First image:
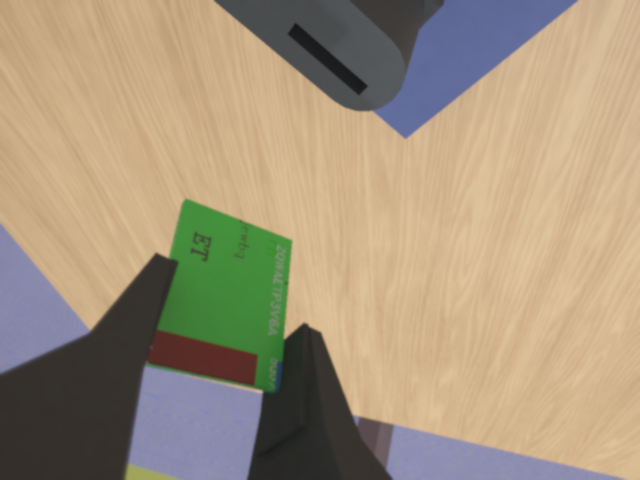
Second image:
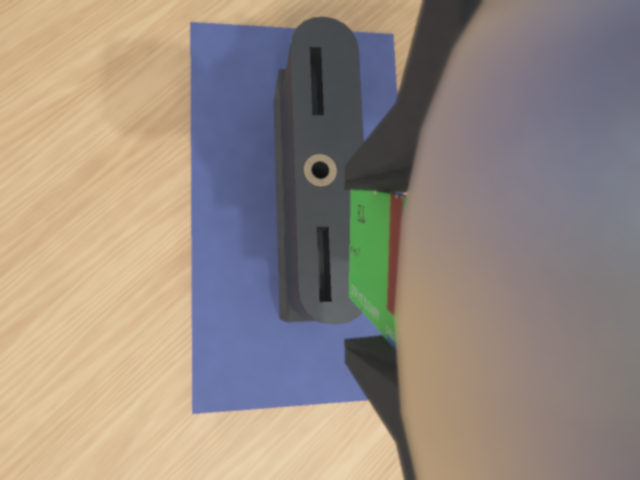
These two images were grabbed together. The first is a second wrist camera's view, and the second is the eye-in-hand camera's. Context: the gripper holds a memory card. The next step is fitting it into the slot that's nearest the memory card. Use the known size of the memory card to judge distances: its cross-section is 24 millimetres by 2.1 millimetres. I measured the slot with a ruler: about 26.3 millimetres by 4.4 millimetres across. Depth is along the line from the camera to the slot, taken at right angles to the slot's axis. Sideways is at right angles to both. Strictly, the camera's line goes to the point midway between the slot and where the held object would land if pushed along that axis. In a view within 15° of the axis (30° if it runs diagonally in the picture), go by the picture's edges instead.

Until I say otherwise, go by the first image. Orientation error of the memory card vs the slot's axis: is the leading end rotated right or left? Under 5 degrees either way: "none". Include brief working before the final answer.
Leading end at (240, 221)
30 mm back along its center line: (216, 367)
If it were straight, that would be at (171, 350)
The difference has a component of 48.4 px right
At about 6.04 px/mm, that's 48.4 / 6.04 = 8.0 mm
Its back end leans asin(8.0 / 30) = 15° that way, so its leading end points left
So: left
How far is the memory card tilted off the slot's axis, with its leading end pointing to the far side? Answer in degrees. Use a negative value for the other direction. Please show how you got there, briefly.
If it were straight, the memory card would be seen about 53° from end-on
It's seen about 57° from end-on
Its back end leans 57 - 53 = 4° to the far side, so its leading end points to the near side
So: -4
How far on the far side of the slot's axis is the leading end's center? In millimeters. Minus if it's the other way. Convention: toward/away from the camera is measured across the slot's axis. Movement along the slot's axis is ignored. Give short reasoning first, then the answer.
Leading end at (240, 221), slot at (328, 60)
Gap along the axis ≈ 61.5 mm
Pushed straight in, it lands at (320, 70)
Its miss has a component of 13.3 px to the far side
Scale that way ≈ 3.15 px/mm
Offset = 13.3 / 3.15 = 4.2 mm
So: 4.2
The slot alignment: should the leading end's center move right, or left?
right
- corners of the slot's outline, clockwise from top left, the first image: (295, 22), (368, 86), (358, 95), (287, 34)
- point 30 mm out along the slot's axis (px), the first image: (296, 121)
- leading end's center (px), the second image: (354, 243)
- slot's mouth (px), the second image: (324, 263)
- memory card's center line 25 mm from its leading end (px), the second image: (391, 266)
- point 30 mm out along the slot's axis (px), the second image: (342, 255)
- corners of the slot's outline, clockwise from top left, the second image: (316, 226), (328, 226), (331, 301), (319, 302)
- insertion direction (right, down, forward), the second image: [-0.17, 0.13, 0.98]
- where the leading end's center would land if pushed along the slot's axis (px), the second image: (311, 264)
